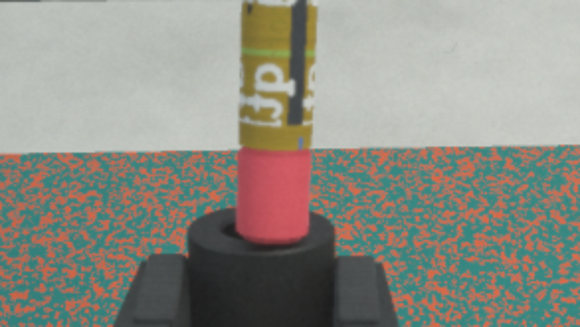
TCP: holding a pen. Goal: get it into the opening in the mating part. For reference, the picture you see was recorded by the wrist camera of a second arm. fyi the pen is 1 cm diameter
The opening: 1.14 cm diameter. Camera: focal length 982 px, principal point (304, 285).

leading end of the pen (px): (271, 236)
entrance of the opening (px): (261, 226)
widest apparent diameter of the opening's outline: 77 px
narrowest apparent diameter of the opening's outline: 25 px
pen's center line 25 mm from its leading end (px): (277, 53)
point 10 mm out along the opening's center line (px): (260, 160)
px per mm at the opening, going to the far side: 2.2
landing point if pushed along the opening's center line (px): (272, 242)

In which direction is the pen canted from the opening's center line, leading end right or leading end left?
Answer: left

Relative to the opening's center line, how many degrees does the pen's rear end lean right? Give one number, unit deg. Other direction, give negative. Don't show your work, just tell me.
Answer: 2.3

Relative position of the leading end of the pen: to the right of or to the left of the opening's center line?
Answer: right

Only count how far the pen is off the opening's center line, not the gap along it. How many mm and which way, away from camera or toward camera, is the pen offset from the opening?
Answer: 6.7 mm toward the camera.

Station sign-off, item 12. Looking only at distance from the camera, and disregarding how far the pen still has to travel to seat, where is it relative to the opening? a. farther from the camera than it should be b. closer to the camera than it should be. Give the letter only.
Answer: b

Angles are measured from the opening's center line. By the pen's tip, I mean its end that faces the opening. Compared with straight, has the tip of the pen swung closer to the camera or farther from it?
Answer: closer

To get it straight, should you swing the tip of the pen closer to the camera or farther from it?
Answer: farther
